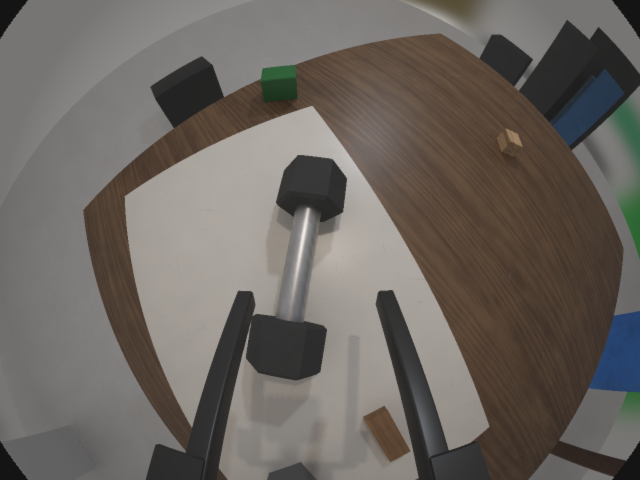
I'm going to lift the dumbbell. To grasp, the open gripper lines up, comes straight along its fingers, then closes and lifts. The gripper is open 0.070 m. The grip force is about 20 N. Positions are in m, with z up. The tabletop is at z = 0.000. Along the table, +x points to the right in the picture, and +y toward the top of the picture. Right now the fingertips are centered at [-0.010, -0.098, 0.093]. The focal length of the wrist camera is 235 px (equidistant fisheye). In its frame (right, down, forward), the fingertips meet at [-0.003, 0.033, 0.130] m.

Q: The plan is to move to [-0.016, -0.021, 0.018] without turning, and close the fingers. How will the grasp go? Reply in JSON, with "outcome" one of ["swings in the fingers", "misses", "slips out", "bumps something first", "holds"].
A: {"outcome": "swings in the fingers"}

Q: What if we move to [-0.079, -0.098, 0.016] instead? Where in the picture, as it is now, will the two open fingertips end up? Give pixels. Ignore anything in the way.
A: [206, 298] and [277, 302]

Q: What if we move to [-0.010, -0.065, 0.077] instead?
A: [263, 249] and [367, 249]
